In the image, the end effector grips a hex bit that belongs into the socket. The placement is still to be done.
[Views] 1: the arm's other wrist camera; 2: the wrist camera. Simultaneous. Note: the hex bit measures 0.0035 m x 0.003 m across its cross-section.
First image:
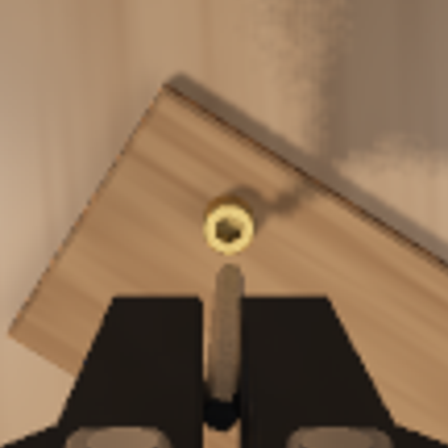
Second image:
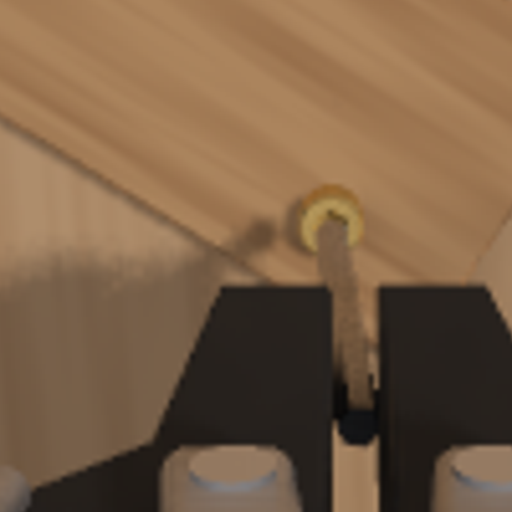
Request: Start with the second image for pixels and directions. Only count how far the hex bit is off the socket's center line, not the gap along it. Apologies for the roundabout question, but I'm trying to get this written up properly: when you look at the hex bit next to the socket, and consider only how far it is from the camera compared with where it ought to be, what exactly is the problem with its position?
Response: It's too close to the camera
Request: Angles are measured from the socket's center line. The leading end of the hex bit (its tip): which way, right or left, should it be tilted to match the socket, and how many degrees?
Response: Right, 2°
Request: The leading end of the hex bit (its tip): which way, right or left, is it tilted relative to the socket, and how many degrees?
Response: Left, 2°
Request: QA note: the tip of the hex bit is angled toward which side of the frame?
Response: Left
